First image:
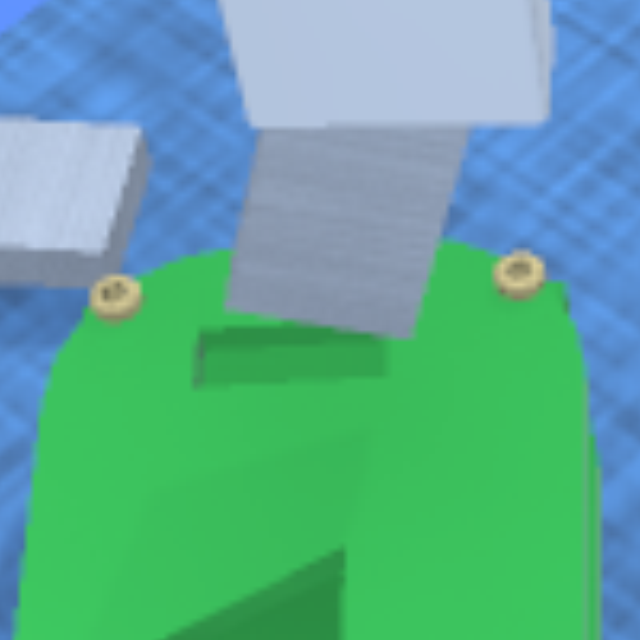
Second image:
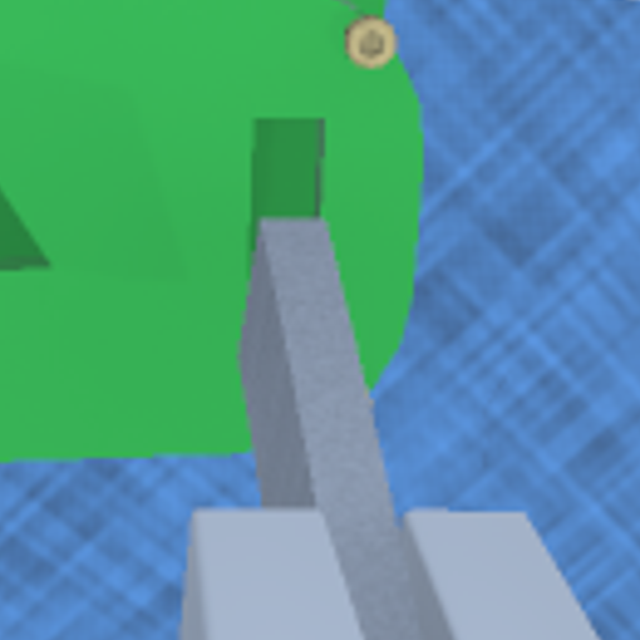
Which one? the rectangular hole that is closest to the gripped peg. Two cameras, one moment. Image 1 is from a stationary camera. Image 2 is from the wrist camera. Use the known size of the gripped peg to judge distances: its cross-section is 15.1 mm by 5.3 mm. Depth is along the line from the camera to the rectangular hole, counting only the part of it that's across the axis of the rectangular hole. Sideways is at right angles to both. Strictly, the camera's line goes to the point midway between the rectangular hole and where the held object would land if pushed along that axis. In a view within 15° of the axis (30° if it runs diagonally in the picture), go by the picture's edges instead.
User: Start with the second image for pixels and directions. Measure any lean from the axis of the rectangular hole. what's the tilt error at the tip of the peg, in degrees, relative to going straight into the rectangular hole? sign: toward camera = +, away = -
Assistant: +15°
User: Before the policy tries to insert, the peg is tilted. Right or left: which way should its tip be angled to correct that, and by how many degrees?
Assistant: Left, 8 degrees
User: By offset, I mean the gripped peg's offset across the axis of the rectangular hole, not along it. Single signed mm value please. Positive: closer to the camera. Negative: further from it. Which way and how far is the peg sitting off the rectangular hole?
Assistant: -3
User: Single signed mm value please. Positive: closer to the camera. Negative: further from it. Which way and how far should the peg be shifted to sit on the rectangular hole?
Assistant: 3
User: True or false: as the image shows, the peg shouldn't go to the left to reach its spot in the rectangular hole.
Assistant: True
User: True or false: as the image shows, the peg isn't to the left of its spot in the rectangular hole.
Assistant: False
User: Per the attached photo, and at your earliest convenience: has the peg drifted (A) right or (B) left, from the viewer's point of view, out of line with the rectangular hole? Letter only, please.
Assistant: B
